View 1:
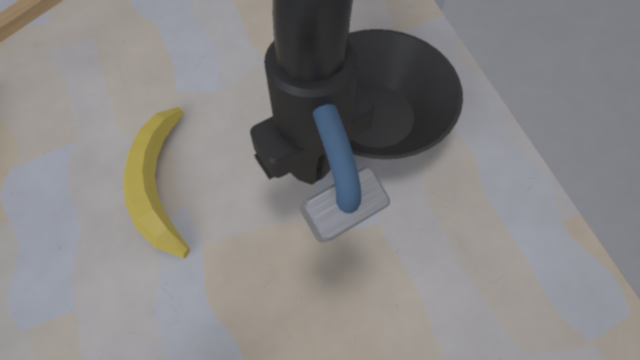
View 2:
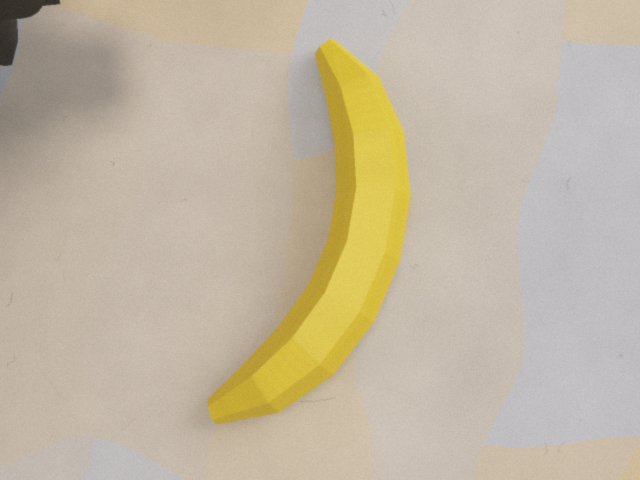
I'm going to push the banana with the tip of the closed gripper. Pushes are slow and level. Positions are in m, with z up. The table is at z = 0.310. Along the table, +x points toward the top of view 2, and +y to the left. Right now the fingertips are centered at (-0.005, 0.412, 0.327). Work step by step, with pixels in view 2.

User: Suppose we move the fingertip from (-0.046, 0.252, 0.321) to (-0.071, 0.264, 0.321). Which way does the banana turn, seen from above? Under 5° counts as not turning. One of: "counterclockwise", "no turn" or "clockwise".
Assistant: Center of mass: (340, 243)
Path: (435, 172) to (405, 239)
Looking along the push, its line passes 0.021 m left of the center of mass.
The fingertip meets that side 75° from head-on, so it slides along it, and the force ends up near the center of mass.
Answer: no turn
